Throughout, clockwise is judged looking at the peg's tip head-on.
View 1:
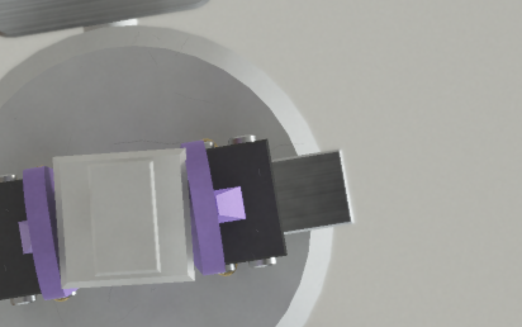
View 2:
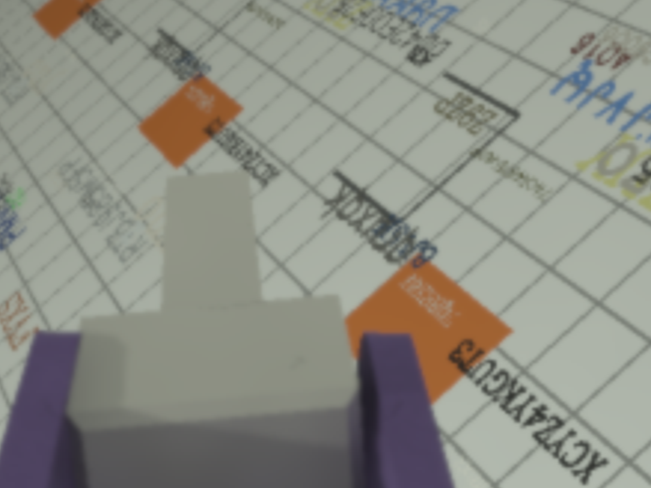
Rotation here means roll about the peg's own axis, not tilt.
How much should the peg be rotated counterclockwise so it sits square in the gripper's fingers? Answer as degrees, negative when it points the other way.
+5
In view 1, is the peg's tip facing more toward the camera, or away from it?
toward
